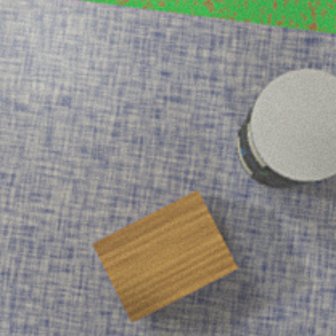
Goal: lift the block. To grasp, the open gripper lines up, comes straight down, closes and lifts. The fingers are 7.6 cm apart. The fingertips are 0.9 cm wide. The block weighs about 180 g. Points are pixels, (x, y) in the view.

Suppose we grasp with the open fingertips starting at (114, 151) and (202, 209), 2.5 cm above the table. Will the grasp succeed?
No
